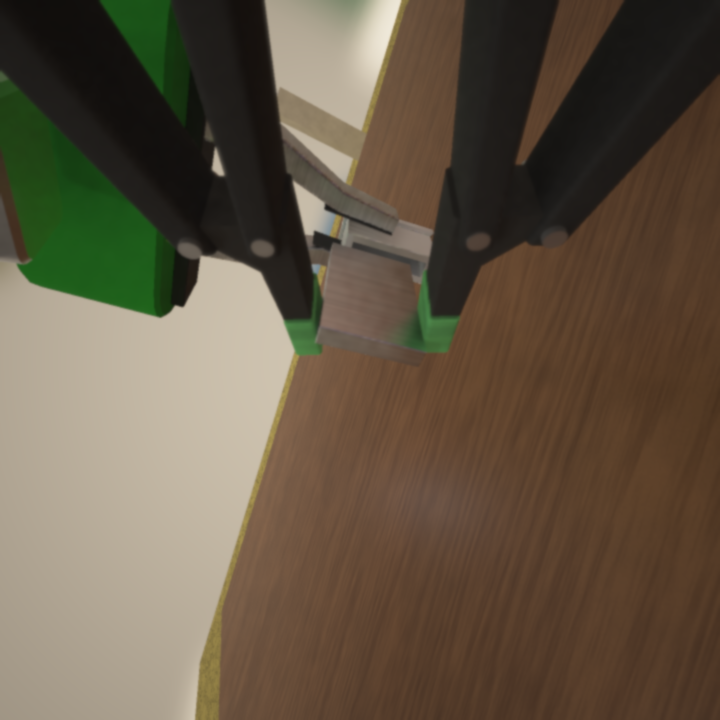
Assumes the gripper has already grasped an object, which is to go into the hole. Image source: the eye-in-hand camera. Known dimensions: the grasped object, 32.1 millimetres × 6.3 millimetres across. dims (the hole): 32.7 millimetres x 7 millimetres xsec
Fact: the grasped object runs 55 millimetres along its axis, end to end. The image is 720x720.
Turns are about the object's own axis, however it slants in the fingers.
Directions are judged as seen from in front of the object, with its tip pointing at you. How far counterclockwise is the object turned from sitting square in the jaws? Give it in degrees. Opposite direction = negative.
19
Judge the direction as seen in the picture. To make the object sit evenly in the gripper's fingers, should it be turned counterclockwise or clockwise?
counterclockwise
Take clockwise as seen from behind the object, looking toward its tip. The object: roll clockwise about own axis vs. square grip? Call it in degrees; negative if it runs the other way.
19
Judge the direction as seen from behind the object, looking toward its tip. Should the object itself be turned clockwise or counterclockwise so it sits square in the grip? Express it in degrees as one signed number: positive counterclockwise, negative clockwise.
19
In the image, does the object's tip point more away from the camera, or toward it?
away
